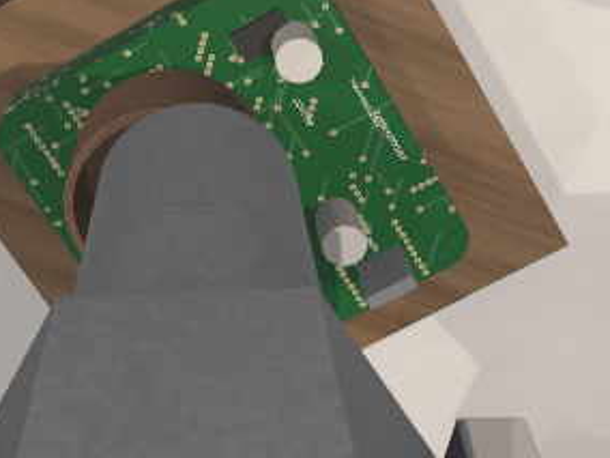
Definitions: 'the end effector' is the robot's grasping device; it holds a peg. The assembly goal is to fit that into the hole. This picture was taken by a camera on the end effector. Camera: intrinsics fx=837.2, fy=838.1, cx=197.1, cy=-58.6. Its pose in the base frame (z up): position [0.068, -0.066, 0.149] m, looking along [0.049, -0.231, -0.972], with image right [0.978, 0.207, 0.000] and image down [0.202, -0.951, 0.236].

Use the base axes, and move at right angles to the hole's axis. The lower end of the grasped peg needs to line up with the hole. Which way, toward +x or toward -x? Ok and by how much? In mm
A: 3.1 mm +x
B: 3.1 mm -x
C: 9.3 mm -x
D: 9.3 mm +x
B
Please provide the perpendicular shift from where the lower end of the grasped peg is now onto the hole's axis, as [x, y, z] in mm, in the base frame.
[-3.1, -6.3, 0.0]
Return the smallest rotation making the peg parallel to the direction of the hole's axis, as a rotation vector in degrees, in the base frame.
[0, 0, 0]
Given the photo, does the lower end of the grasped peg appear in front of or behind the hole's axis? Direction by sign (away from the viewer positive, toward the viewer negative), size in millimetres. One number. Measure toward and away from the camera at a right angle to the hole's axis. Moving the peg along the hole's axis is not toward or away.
-5.6
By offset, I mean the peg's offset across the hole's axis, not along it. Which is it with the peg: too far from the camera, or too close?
Too close to the camera, 5.6 mm.
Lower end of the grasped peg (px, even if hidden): x=197, y=187
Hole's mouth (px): x=168, y=206
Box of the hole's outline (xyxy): [73, 118, 263, 289]
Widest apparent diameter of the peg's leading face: 167 px
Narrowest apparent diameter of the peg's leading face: 150 px
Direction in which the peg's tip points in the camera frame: [0.00, -0.24, 0.97]
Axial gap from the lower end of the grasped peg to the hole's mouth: 4.2 mm
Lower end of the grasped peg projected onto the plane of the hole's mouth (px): x=197, y=173
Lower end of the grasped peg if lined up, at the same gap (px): x=167, y=221
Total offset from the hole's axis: 7.0 mm
